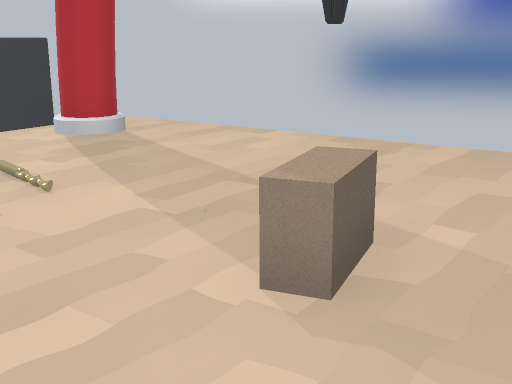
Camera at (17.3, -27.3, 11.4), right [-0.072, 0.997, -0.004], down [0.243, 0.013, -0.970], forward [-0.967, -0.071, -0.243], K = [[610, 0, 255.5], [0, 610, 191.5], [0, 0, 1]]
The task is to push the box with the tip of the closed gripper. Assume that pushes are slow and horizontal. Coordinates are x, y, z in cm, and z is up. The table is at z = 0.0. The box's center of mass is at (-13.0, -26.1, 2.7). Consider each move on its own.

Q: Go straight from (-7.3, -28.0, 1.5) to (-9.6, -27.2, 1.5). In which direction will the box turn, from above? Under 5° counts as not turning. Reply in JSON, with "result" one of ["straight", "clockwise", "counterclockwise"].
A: {"result": "straight"}

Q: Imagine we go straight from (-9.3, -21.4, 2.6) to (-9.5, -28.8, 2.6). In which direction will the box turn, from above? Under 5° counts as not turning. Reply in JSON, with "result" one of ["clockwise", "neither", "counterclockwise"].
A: {"result": "clockwise"}

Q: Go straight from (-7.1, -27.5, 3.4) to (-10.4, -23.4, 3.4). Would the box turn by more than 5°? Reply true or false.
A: true

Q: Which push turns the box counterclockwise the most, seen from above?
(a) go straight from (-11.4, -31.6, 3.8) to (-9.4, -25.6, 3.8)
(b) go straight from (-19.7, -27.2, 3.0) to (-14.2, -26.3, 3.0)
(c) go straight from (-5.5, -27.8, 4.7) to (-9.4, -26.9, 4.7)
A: (a)

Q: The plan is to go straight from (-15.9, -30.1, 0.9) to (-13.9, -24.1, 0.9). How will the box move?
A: It slides, and turns clockwise by about 45° (seen from above).

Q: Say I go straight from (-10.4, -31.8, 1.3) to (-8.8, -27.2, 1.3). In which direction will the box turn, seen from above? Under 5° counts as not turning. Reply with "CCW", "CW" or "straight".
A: CCW

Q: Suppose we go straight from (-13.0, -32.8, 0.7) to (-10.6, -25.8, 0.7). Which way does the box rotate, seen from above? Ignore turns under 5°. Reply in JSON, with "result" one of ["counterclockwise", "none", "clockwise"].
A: {"result": "counterclockwise"}
